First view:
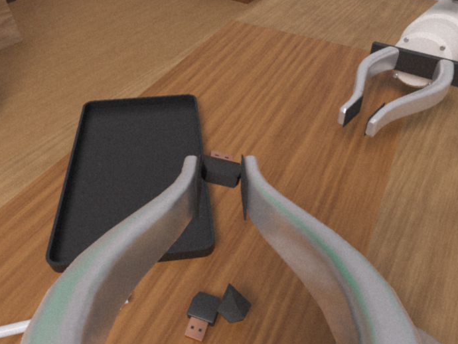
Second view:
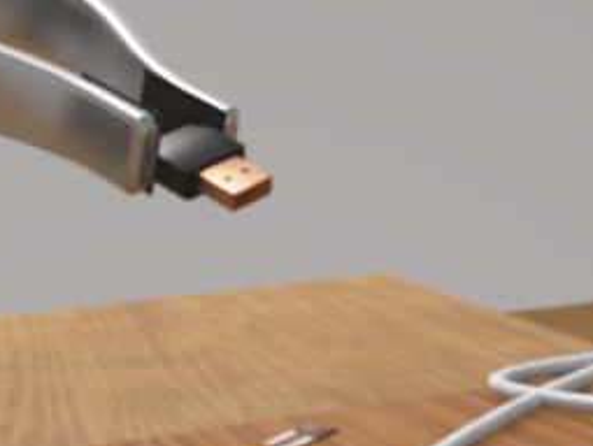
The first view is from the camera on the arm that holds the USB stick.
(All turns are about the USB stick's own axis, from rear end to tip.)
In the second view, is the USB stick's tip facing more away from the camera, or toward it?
toward
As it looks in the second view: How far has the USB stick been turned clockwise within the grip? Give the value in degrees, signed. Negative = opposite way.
-14
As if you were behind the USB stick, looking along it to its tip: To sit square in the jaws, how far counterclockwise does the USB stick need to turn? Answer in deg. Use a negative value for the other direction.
14
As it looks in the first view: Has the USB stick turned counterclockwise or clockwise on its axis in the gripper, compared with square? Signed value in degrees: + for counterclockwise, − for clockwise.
-14
